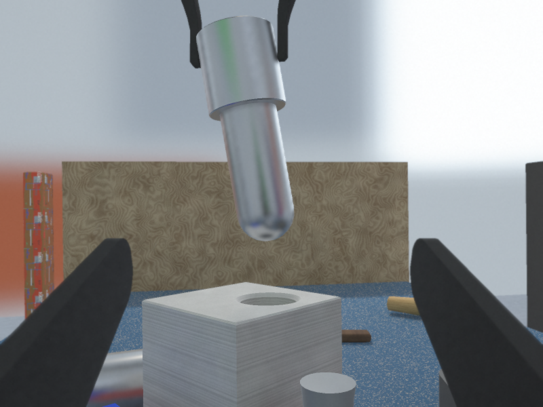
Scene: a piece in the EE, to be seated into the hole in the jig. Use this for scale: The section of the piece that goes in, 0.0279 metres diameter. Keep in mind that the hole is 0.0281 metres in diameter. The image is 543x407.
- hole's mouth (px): [268, 298]
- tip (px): [270, 240]
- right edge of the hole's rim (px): [296, 298]
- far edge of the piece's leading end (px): [270, 240]
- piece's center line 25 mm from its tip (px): [261, 189]
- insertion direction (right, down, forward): [0.01, 1.00, 0.00]
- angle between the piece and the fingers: 10°
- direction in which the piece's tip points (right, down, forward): [0.17, 0.98, -0.04]
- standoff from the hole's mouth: 29.0 mm
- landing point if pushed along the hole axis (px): [271, 300]
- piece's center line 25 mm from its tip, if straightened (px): [269, 188]

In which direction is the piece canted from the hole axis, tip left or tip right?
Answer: right

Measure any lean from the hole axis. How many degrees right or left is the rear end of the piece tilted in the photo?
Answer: 9° left.

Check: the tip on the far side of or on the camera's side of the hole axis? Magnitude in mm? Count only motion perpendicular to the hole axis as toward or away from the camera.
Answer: Can't tell exactly from this view: somewhere between 9.0 mm to the camera's side and 2.0 mm to the far side. I'd look again from closer, or from another side.

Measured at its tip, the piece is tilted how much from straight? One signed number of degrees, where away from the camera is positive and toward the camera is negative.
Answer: -2°

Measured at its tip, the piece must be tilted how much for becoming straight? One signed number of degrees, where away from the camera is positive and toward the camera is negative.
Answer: +2°
